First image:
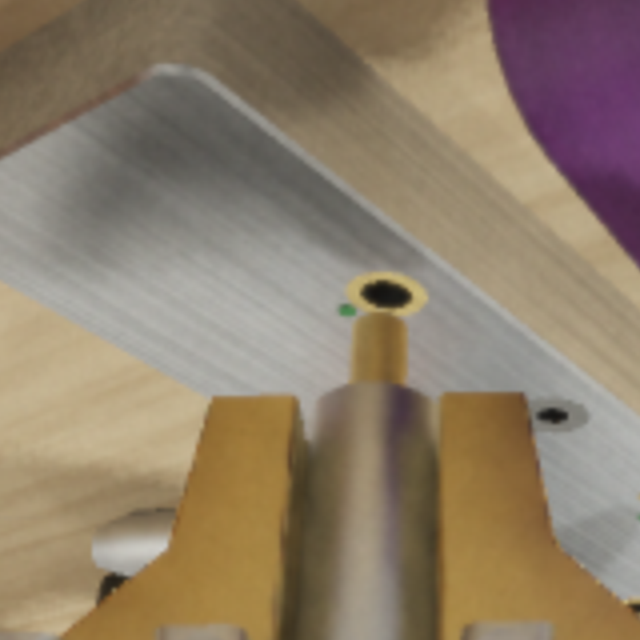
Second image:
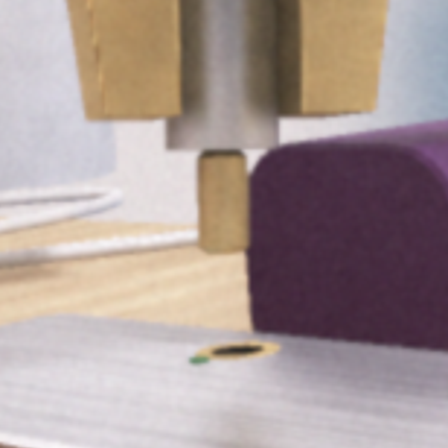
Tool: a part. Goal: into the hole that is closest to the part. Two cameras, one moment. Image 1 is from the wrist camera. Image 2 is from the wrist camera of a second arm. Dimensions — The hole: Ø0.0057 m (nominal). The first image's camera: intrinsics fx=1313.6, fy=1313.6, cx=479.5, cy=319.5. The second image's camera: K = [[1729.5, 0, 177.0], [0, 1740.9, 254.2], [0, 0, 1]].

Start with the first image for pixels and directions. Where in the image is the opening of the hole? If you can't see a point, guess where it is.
(386, 294)
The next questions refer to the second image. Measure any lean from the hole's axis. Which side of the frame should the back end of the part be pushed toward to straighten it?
Left
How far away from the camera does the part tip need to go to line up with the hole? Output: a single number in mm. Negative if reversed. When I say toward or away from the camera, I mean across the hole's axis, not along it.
-8.8
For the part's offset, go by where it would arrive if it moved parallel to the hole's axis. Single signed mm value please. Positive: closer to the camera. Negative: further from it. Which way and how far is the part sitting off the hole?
-8.8
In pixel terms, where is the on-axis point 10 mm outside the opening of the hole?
(230, 253)
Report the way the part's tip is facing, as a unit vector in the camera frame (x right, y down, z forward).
[0.02, 1.00, 0.05]
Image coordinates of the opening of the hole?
(237, 350)
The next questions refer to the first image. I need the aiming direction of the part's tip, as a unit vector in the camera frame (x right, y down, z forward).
[-0.01, -0.81, 0.59]
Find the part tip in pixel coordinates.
(380, 322)
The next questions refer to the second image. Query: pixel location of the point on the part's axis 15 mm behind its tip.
(221, 111)
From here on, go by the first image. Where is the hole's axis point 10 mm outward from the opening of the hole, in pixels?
(377, 375)
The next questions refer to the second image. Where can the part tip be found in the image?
(223, 253)
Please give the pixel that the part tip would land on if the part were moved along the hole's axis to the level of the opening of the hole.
(230, 335)
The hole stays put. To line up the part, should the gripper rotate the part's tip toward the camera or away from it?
Rotate the tip 5° away from the camera.
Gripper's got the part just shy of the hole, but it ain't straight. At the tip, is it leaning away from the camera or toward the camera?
Toward
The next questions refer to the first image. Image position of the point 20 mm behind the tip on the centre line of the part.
(372, 503)
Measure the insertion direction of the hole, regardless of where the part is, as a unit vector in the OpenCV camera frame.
[0.06, -0.85, 0.53]
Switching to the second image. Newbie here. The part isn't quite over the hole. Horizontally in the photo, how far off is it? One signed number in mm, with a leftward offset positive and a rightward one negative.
+0.7 mm
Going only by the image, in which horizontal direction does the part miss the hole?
Leftward
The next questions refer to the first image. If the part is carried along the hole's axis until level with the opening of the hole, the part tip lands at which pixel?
(388, 248)
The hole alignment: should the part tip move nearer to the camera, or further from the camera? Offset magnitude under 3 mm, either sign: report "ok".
Further
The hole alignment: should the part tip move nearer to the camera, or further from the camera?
Further
